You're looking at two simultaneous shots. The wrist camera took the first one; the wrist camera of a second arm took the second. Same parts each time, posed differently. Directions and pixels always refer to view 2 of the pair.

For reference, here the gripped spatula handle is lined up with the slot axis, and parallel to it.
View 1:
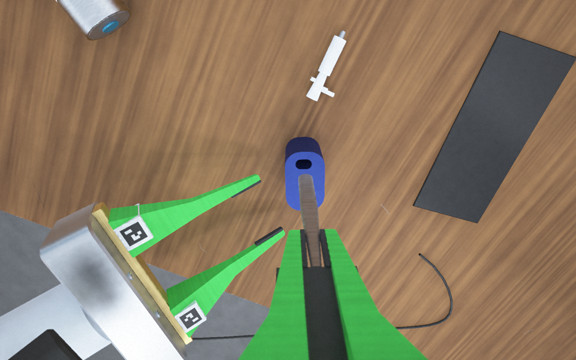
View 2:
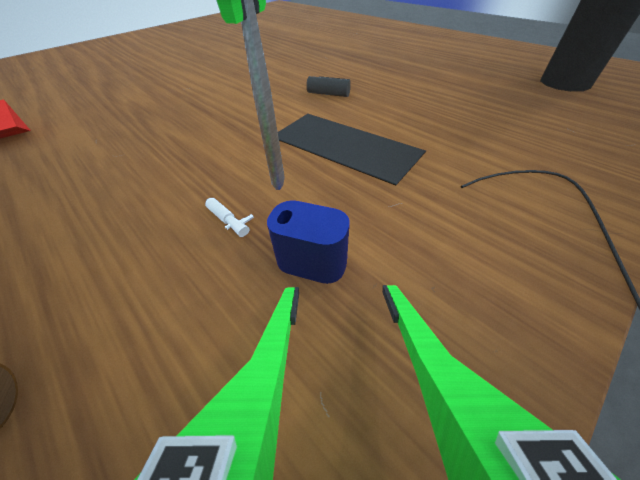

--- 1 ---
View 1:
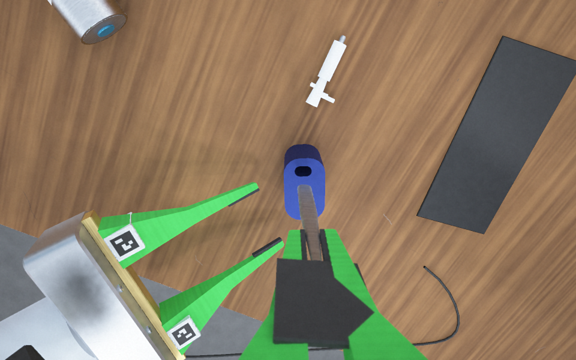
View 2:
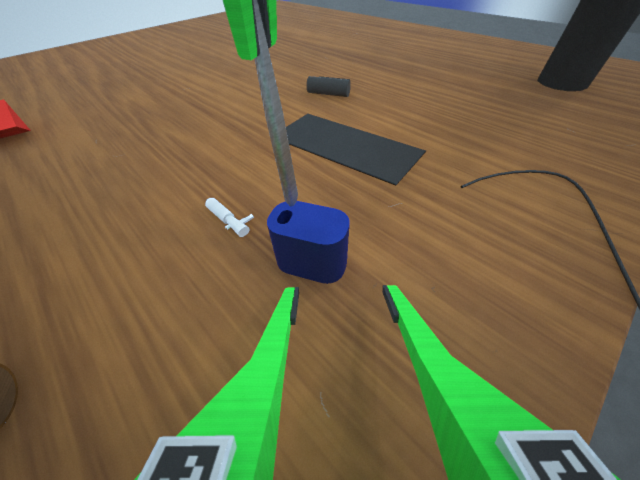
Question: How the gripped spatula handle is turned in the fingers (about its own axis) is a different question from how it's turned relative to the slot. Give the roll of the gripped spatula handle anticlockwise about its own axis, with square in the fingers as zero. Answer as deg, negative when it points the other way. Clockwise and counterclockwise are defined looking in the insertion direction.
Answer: -6.0
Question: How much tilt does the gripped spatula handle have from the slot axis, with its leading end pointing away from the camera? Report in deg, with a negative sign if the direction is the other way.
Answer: -2.2
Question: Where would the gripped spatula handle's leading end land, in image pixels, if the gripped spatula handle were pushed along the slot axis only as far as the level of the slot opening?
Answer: (295, 219)

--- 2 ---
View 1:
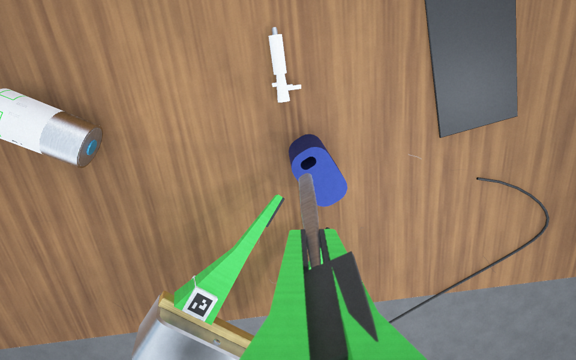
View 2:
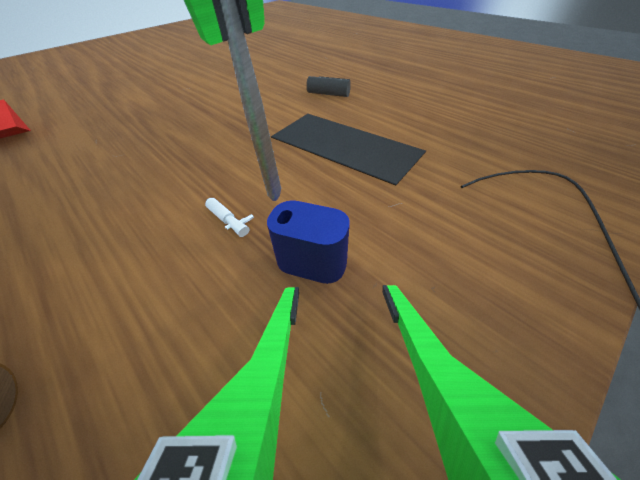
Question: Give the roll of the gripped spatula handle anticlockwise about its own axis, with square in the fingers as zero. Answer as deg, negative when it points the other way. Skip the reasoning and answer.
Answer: 27.3
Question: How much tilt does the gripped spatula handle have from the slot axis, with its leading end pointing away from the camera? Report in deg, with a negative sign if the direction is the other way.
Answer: 3.0
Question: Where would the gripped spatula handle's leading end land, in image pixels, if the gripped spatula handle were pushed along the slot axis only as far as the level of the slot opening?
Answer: (280, 222)
